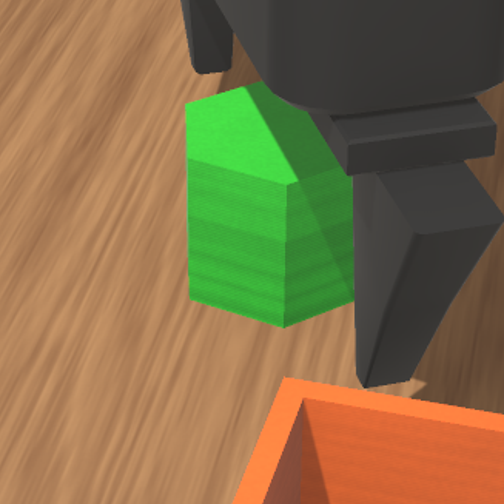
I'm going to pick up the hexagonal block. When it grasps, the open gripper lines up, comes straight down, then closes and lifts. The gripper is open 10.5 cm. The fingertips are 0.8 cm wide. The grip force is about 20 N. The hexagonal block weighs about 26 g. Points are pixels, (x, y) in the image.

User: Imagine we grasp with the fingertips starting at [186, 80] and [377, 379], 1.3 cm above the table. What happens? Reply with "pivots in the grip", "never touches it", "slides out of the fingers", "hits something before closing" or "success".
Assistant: success
